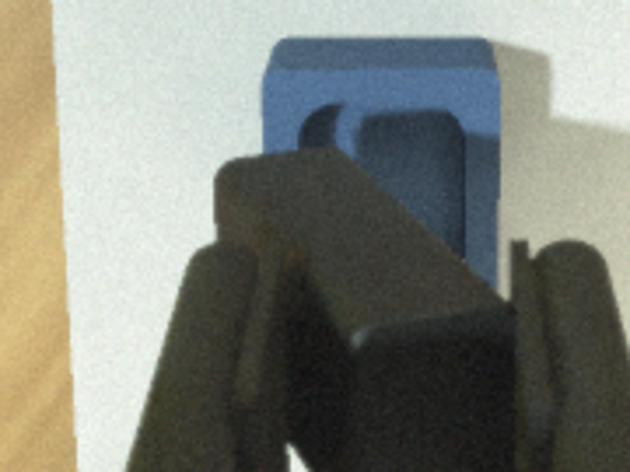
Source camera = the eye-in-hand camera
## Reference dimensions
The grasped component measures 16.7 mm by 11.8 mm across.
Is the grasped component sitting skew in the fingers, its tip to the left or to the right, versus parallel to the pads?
Left
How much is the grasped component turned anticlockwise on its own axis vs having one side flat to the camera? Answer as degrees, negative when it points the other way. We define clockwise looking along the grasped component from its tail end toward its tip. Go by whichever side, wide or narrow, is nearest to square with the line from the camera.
-35.2
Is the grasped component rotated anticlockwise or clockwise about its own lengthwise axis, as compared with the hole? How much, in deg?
Clockwise, 0.2 degrees
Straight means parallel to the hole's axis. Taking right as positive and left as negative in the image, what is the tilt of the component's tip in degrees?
-21.6°
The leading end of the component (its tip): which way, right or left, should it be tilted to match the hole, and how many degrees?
Right, 21.6°
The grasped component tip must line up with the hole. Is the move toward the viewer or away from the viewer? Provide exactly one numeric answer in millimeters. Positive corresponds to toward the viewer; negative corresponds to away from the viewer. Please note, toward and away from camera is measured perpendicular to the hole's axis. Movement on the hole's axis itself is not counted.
-1
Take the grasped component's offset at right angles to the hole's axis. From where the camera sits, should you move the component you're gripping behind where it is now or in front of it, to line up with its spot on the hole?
Behind
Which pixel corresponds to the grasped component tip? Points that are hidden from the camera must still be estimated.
(283, 244)
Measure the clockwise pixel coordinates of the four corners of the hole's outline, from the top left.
(296, 103), (465, 102), (464, 309), (301, 311)
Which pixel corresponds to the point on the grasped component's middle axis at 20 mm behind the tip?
(366, 344)
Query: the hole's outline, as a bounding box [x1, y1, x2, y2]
[296, 102, 465, 311]
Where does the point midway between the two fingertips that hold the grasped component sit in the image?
(397, 364)
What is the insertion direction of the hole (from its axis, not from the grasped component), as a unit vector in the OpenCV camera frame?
[-0.02, -0.22, 0.98]
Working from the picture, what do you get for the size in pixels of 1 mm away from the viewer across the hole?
10.4
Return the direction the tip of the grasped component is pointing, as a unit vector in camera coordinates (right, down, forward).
[-0.39, -0.23, 0.89]
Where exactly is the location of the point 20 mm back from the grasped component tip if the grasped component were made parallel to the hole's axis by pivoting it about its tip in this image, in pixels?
(262, 348)
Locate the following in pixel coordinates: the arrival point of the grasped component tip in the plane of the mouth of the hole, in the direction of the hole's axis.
(294, 191)
